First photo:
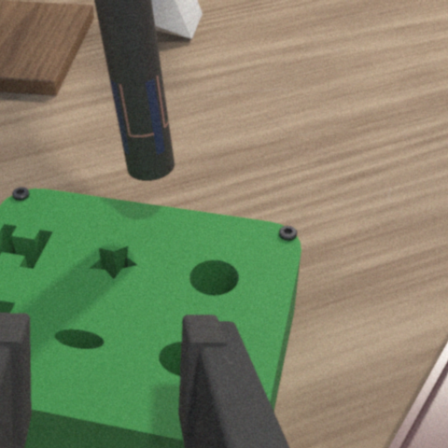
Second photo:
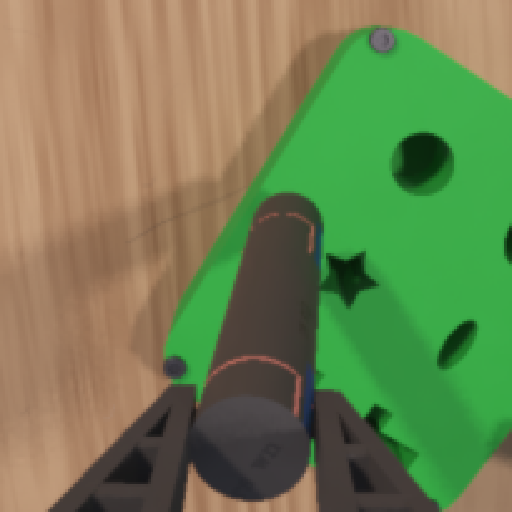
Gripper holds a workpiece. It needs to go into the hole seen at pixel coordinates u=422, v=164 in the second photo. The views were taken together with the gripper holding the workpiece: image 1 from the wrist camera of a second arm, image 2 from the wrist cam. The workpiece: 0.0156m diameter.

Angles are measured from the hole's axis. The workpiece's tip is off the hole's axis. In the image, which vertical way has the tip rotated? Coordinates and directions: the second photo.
Up
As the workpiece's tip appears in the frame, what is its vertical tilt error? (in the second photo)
Tip tilted up
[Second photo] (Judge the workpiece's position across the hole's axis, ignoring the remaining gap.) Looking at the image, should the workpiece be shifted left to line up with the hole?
No
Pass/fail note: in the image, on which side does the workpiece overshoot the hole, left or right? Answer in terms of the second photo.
Left
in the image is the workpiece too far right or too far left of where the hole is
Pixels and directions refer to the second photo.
too far left
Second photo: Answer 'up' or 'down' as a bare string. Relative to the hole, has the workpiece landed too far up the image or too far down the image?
down
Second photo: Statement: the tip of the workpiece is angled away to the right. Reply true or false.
true
